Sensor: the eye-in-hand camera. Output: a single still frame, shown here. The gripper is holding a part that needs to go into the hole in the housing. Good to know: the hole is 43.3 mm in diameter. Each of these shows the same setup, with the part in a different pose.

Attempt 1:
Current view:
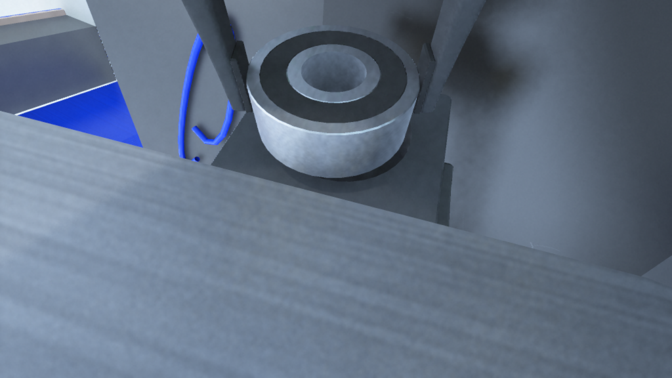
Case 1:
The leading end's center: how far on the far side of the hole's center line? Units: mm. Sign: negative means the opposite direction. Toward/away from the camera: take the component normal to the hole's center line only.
-5
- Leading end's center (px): (332, 117)

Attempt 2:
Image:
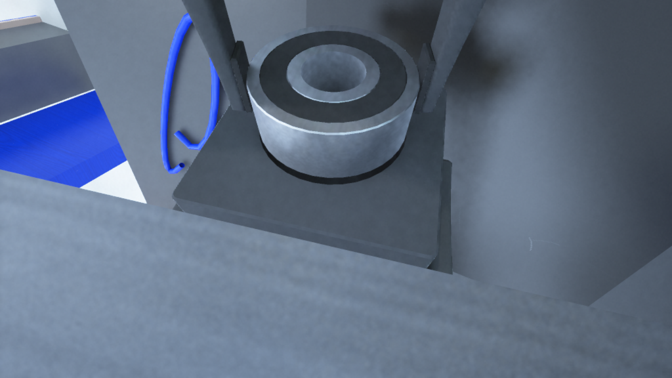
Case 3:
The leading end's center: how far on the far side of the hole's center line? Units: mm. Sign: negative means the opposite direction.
0
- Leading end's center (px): (333, 117)

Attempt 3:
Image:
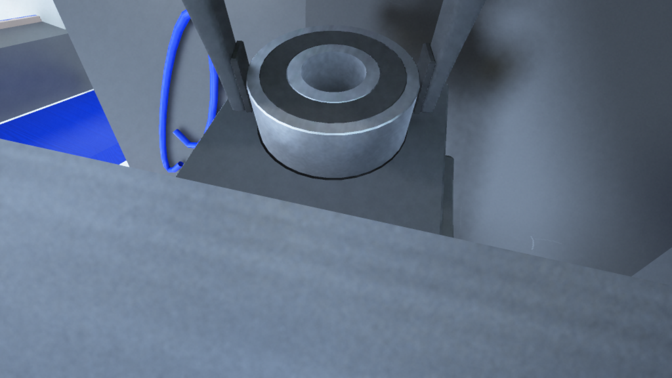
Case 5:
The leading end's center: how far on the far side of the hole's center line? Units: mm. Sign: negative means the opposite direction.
0
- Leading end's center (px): (333, 117)

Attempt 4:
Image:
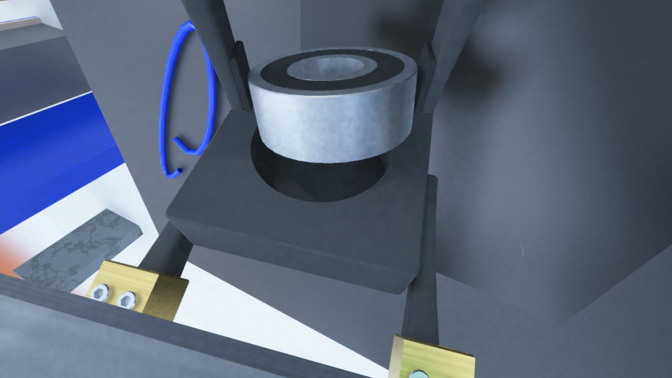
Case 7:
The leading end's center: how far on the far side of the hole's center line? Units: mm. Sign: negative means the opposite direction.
0
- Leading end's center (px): (335, 122)

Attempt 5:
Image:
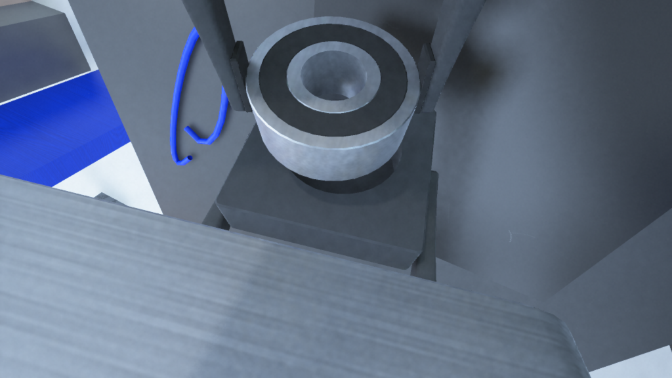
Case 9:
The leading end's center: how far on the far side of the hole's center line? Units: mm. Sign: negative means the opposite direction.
-7
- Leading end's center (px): (332, 115)

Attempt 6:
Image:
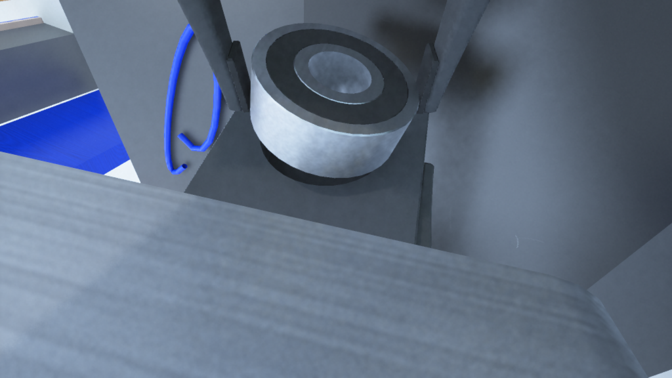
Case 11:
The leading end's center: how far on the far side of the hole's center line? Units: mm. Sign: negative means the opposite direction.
-5
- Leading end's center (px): (326, 117)

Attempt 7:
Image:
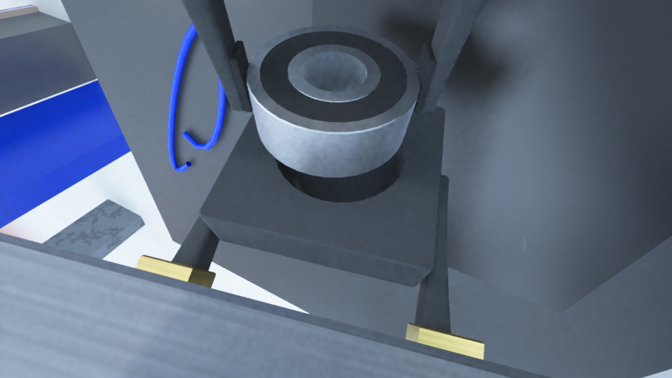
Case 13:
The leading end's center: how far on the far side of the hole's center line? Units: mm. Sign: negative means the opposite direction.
-1
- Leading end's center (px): (332, 118)

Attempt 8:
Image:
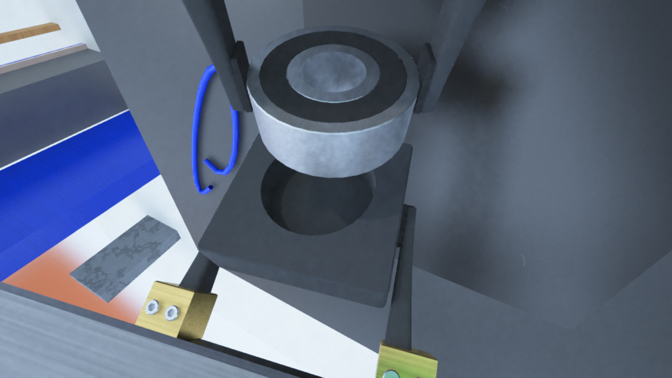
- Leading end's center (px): (333, 117)
